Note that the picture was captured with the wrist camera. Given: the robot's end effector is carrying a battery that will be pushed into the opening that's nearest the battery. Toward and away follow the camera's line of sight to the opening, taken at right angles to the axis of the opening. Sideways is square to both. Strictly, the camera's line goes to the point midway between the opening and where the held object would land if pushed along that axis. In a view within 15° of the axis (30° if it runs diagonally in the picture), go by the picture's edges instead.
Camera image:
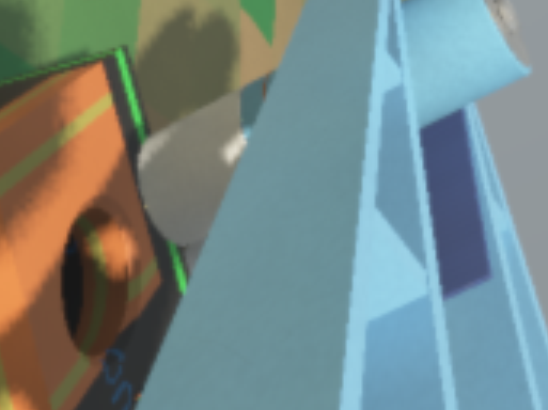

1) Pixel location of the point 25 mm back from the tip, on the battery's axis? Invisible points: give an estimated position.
(330, 105)
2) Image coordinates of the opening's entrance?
(103, 276)
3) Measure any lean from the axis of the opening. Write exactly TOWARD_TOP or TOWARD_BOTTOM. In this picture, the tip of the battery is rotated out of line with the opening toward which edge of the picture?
TOWARD_BOTTOM
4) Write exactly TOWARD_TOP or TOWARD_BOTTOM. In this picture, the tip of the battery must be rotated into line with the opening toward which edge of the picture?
TOWARD_TOP
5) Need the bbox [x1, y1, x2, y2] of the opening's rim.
[66, 205, 136, 354]
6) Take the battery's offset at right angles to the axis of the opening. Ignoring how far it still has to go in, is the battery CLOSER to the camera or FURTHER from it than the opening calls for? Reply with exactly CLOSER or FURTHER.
FURTHER
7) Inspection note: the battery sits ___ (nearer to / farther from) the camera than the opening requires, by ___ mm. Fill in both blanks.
Farther from, 2 mm
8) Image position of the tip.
(171, 188)
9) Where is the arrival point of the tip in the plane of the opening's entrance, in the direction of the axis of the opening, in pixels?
(105, 204)
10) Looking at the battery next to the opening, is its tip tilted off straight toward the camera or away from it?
Its tip is tilted off away from the camera.
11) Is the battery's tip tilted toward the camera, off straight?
No.
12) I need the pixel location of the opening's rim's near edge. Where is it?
(66, 288)
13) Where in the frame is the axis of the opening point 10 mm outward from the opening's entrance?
(174, 260)
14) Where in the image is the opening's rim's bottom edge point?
(108, 353)
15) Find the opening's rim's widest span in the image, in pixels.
150
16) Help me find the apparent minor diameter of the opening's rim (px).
70
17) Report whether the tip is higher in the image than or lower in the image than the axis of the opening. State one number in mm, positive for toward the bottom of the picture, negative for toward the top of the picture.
-8
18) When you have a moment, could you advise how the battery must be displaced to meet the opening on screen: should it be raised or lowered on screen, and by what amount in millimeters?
Lowered, 8 mm
